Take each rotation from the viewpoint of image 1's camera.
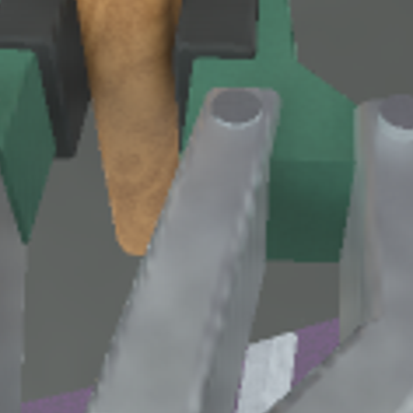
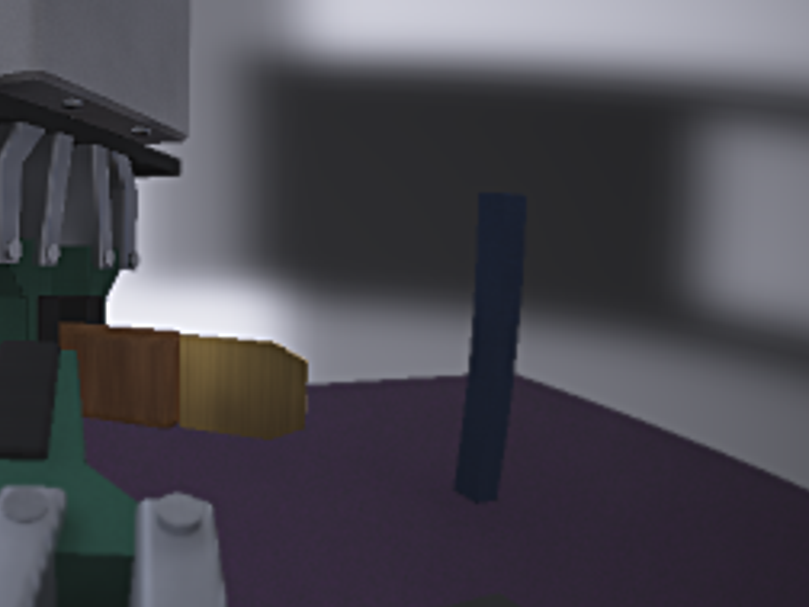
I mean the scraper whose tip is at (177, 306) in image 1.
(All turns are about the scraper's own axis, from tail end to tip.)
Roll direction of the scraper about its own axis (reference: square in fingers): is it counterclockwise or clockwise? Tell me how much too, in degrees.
clockwise, 6 degrees
